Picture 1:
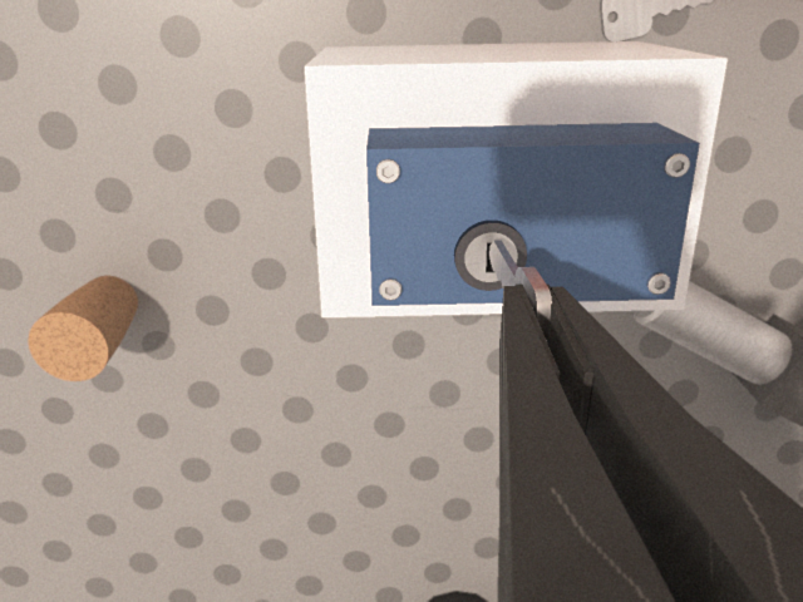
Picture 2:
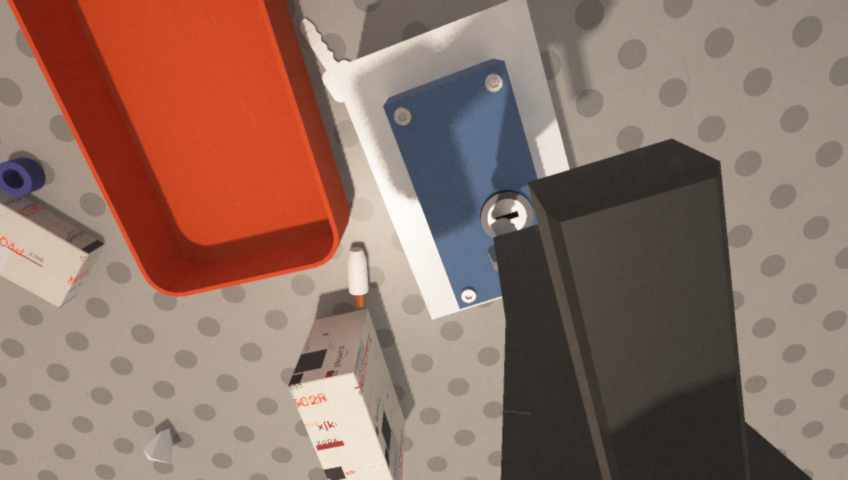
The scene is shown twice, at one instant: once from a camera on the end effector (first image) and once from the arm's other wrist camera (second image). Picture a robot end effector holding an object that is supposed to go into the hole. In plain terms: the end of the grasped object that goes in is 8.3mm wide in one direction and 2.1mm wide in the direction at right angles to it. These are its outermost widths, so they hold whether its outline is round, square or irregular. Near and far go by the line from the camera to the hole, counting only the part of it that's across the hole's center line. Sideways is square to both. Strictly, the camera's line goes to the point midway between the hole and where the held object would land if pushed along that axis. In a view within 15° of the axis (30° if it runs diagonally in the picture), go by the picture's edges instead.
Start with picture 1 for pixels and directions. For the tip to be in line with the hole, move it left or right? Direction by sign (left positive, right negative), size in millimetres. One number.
1.3
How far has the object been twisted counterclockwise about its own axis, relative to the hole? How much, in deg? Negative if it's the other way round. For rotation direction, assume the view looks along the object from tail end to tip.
-2
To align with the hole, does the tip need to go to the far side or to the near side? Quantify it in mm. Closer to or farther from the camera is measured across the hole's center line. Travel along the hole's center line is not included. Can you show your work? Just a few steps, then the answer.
Picture 1: tip at (493, 250), hole at (491, 257)
Picture 2: tip at (500, 221), hole at (507, 217)
Let g be the gap along the axis, d the offset away from picture 1's camera, and s the offset to the right in picture 1
s ≈ 1.3 mm
In picture 1 it looks -1.5 mm out along the axis: 0.38 g + 0.92 d - 0.01 s = -1.5
In picture 2 it looks 0.4 mm out along the axis: 0.36 g - 0.25 d - 0.9 s = 0.4
Solving: g = 2.5 mm, d = -2.7 mm
=> 2.7 mm to the far side
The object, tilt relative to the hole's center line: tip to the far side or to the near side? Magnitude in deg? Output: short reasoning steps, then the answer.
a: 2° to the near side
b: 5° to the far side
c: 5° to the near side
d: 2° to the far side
If it were straight, the object would be seen about 22° from end-on
It's seen about 27° from end-on
Its tail end leans 27 - 22 = 5° to the far side, so its tip points to the near side
=> c
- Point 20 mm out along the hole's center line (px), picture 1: (502, 286)
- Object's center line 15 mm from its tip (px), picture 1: (507, 274)
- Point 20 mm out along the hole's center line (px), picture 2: (516, 236)
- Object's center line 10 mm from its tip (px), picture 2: (505, 228)
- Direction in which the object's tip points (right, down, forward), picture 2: [-0.02, -0.28, 0.96]
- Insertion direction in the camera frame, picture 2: [0.00, -0.37, 0.93]
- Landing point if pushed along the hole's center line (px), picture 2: (499, 219)
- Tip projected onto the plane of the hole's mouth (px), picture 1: (492, 247)
